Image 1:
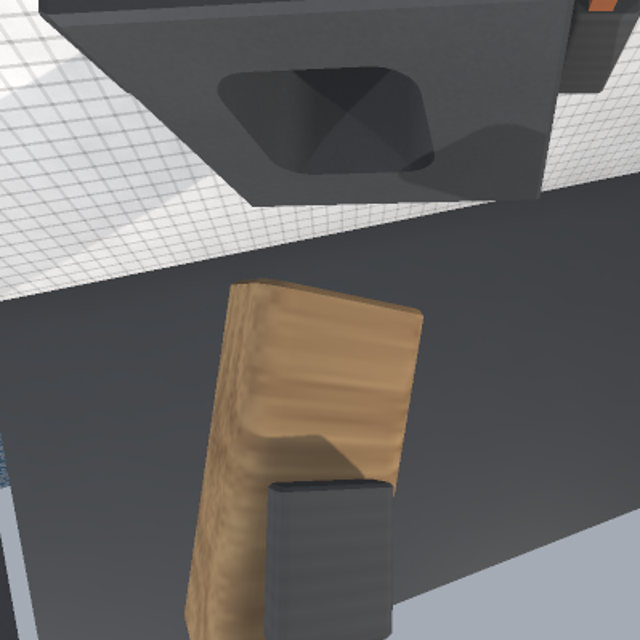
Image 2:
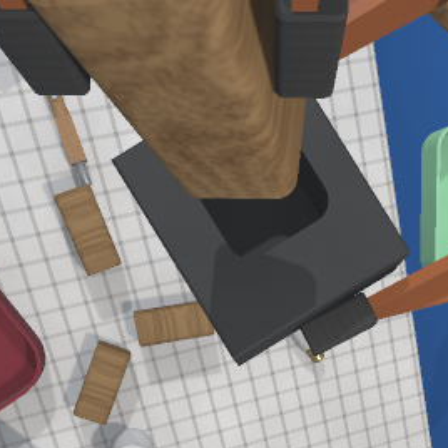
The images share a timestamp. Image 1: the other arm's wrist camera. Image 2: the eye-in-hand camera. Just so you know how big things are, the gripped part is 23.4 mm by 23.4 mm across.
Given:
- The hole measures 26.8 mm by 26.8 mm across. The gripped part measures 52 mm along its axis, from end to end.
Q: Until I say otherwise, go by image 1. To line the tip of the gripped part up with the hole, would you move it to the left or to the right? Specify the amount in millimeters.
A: Right, 1 mm
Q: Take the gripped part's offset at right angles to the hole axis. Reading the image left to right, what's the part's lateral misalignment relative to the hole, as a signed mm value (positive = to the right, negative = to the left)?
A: -1 mm
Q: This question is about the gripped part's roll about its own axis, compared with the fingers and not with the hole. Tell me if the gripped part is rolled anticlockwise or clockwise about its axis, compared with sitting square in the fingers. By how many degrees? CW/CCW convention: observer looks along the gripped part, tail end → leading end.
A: Clockwise, 6°
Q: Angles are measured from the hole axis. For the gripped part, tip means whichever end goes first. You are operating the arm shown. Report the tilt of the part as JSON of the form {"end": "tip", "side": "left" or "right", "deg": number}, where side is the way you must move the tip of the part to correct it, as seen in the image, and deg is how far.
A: {"end": "tip", "side": "left", "deg": 7}
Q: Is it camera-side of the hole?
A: No.
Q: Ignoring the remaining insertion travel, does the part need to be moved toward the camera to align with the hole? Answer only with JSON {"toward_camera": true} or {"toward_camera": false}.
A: {"toward_camera": true}
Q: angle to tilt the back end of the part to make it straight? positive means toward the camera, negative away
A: +11°
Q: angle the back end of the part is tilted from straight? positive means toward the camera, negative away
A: -11°
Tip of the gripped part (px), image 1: (326, 295)
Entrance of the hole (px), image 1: (337, 129)
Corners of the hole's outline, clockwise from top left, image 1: (199, 74), (414, 64), (438, 170), (283, 175)
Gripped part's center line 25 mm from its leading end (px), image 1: (300, 462)
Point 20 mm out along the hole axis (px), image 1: (333, 263)
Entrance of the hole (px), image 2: (260, 189)
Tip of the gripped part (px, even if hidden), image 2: (243, 142)
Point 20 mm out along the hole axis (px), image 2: (257, 153)
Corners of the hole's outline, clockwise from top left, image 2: (182, 171), (278, 112), (337, 208), (241, 267)
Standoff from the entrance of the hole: 24 mm
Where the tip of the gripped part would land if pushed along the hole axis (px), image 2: (249, 188)
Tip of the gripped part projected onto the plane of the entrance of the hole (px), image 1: (330, 137)
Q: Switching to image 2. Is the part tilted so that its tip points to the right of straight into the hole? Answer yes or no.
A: yes
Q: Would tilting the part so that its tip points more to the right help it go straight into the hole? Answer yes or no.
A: no
